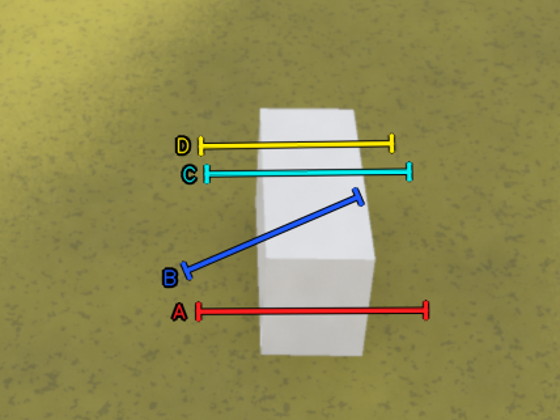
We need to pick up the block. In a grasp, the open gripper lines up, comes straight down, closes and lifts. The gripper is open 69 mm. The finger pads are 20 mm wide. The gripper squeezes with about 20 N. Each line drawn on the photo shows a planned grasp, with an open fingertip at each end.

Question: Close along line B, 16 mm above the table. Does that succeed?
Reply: No.
